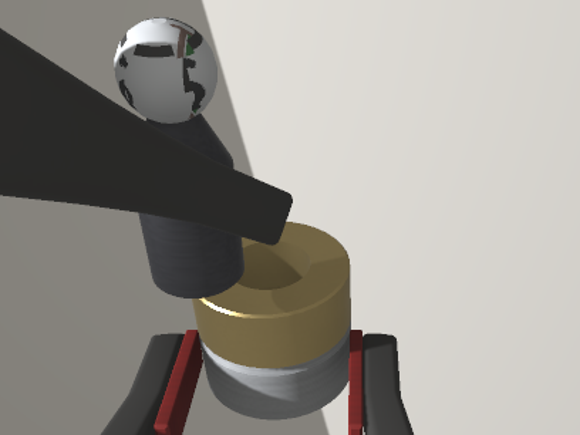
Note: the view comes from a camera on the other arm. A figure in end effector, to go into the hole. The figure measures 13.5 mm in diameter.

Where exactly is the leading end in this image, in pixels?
[199, 271]

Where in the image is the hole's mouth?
[269, 264]

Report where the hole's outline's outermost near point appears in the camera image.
[274, 289]

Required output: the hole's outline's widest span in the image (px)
83 px

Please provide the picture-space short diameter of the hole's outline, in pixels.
48 px

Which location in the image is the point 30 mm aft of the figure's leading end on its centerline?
[167, 75]

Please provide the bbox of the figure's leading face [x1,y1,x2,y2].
[156, 247, 241, 298]

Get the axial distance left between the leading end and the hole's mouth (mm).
8.3 mm

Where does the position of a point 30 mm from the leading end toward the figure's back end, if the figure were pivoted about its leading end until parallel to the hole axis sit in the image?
[162, 74]

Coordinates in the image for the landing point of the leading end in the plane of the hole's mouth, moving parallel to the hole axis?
[206, 314]

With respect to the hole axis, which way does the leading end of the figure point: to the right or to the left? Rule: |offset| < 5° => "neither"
neither

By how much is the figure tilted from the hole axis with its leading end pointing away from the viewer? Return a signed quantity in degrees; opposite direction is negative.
1

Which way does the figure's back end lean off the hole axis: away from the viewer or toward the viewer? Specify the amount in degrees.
Toward, 1°

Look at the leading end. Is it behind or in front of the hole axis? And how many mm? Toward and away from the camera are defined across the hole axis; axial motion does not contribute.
In front, 11.1 mm

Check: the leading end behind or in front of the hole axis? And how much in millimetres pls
In front, 11.1 mm
